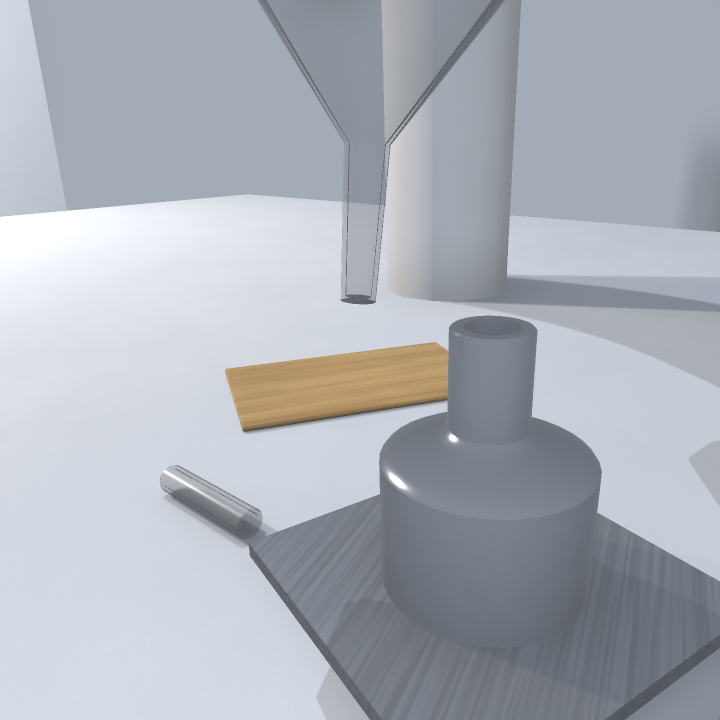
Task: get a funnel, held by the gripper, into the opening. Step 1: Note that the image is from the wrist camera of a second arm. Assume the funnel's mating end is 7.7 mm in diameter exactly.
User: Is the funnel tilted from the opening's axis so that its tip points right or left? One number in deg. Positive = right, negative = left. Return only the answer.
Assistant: -5

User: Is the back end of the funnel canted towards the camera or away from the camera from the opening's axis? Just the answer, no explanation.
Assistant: Away
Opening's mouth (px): (492, 326)
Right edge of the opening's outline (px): (522, 326)
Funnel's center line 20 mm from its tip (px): (365, 182)
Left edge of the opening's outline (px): (463, 326)
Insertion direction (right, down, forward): [0.03, 0.94, 0.34]
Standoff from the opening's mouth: 5.0 mm
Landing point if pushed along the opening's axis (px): (359, 328)
